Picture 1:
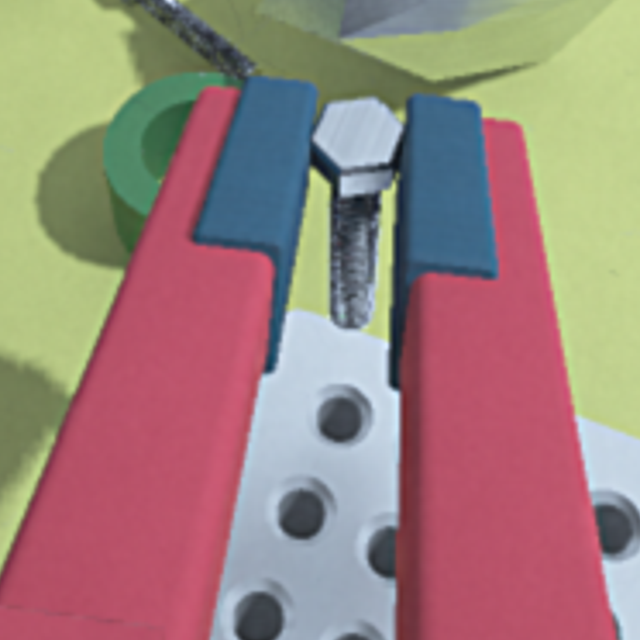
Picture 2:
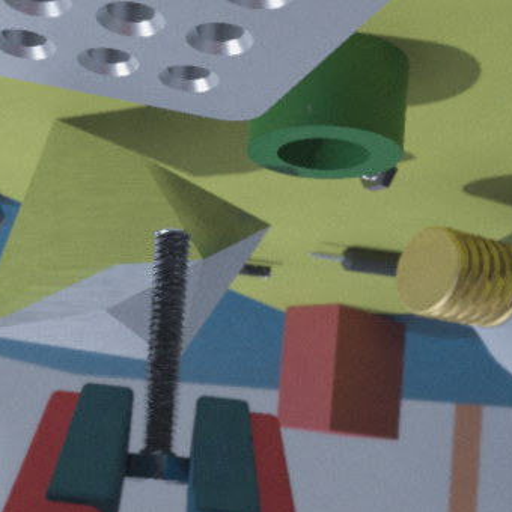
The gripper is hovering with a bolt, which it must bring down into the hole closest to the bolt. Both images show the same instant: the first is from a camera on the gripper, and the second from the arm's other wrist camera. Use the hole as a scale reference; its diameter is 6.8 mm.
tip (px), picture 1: (351, 311)
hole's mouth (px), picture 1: (340, 415)
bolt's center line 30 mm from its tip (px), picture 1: (356, 180)
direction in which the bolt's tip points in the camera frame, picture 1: [0.00, 0.66, 0.76]
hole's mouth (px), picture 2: (188, 78)
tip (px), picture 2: (173, 232)
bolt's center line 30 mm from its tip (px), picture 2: (159, 424)
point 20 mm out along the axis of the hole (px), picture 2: (175, 203)
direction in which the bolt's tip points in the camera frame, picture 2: [0.07, -0.99, 0.12]
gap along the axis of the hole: 24 mm
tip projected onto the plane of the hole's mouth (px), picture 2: (187, 88)
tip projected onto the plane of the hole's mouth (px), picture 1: (342, 390)
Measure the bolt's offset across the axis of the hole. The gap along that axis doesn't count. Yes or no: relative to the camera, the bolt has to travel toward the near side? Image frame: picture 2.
Yes
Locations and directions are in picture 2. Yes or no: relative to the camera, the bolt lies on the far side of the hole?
Yes
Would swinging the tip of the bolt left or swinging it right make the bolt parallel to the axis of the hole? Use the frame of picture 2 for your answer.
right
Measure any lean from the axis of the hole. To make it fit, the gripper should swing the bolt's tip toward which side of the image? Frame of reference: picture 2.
Right
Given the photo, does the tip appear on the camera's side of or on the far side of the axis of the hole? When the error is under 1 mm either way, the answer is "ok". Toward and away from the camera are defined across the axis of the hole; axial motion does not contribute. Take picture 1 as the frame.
far side
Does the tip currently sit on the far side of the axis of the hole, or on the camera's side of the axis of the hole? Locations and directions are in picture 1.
far side
